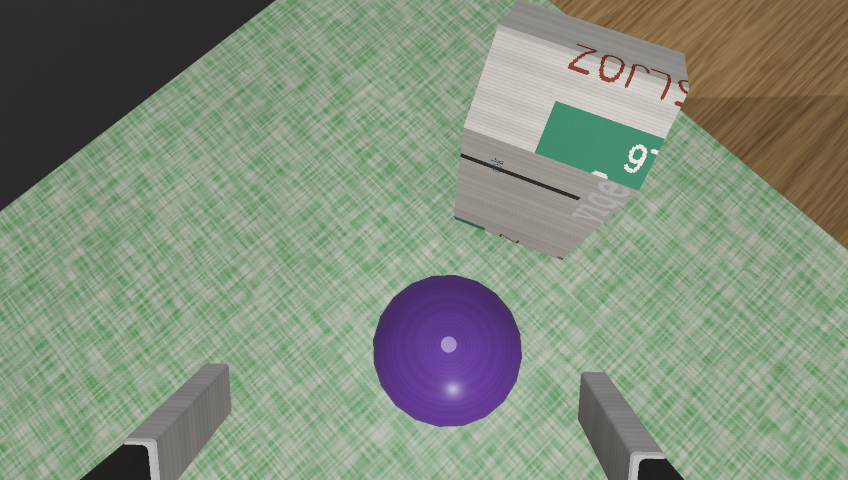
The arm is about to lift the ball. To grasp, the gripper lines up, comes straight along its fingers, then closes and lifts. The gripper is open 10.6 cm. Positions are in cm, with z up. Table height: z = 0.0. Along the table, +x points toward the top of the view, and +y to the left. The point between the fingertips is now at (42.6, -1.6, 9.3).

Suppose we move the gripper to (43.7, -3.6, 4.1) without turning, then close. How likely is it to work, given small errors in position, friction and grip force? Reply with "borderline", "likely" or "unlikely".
borderline

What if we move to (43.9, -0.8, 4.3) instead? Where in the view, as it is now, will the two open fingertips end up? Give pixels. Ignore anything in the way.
(260, 350) and (521, 355)

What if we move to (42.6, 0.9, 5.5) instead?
(203, 385) and (483, 391)
